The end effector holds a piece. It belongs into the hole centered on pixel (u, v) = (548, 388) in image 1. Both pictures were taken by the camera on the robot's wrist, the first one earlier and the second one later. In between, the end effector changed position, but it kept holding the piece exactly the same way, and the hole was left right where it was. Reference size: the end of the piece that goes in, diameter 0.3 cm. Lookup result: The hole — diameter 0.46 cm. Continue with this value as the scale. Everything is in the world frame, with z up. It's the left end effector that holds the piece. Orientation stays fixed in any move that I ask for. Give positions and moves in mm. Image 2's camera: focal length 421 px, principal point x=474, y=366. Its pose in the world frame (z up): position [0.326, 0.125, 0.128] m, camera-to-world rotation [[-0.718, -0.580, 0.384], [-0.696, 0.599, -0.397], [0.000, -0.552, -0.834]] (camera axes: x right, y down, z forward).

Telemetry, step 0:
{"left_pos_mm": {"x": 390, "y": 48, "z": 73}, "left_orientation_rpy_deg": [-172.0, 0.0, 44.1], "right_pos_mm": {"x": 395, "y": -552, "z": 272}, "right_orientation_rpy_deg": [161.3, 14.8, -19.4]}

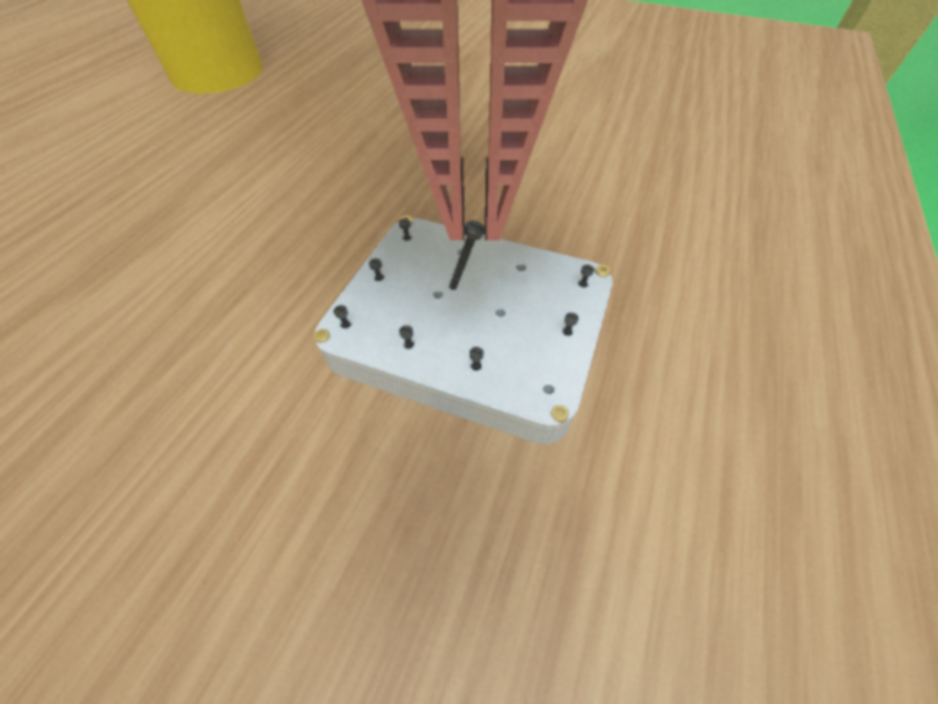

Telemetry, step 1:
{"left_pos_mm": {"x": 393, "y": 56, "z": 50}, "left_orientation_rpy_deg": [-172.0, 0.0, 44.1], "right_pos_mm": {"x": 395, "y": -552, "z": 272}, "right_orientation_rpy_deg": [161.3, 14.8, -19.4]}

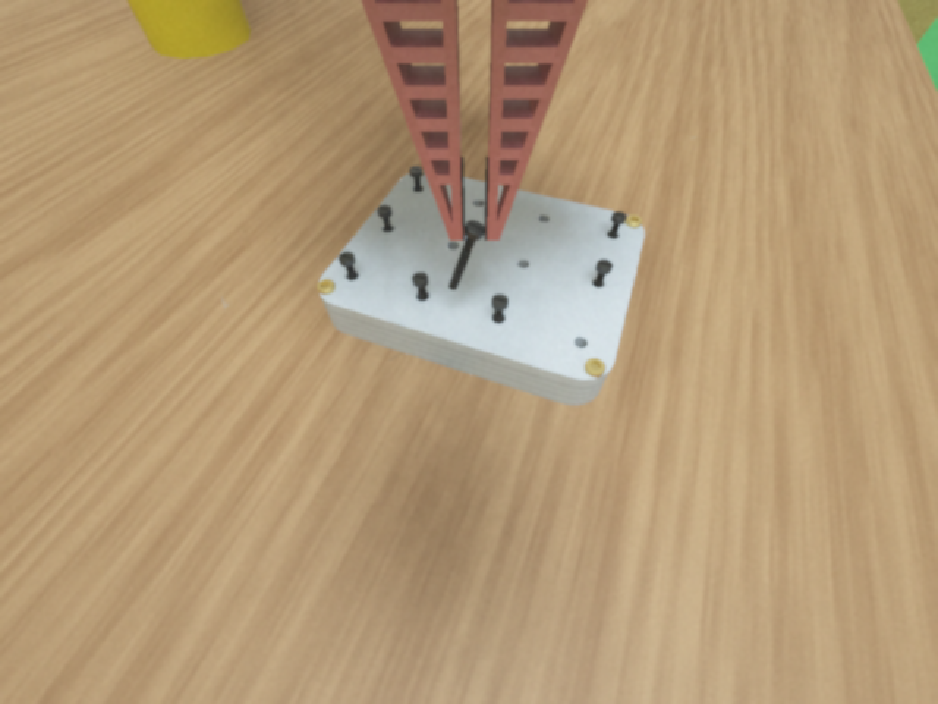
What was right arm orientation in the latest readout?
[161.3, 14.8, -19.4]
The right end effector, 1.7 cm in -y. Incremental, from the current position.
{"x": 0, "y": -17, "z": 0}
